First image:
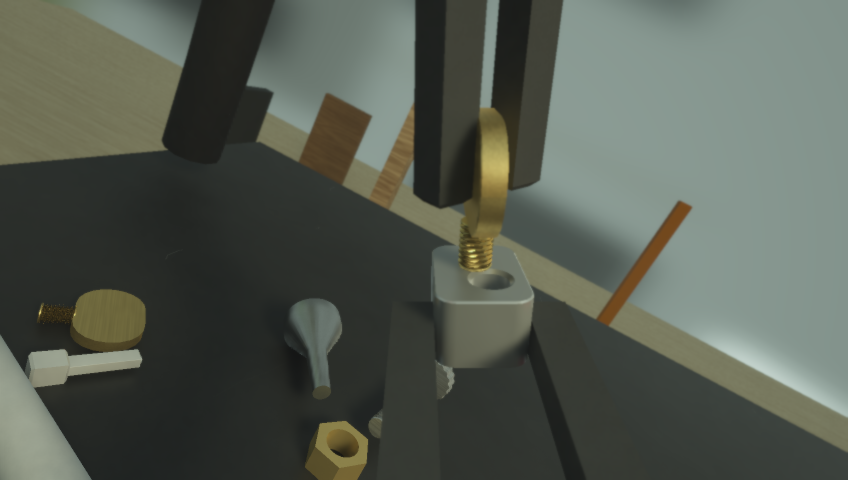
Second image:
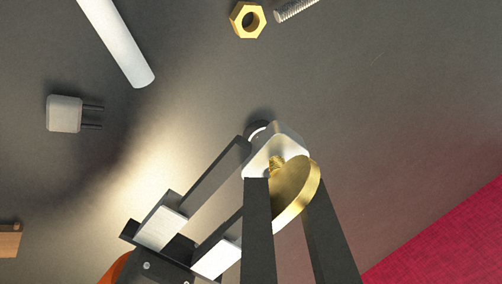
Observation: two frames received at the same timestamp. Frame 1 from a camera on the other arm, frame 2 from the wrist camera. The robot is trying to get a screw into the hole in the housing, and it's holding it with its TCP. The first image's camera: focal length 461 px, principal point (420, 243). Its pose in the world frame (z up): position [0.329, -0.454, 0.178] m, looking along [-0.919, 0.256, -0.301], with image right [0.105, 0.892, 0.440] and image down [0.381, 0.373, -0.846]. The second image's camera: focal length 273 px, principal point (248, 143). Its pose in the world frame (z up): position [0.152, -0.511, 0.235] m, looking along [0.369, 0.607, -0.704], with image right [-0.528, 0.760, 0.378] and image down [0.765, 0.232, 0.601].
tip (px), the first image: (474, 264)
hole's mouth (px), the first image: (491, 278)
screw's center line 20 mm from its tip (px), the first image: (479, 200)
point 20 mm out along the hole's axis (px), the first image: (495, 209)
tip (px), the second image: (276, 162)
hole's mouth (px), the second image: (272, 175)
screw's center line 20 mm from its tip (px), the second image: (280, 183)
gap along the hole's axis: 0 mm
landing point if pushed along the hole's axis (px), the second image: (276, 162)
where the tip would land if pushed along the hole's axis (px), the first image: (474, 265)
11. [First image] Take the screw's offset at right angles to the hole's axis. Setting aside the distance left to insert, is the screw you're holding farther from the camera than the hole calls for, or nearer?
Farther
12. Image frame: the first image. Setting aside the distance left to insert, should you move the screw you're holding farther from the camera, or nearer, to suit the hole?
Nearer
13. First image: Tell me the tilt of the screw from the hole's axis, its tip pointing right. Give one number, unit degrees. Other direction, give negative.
-1.3
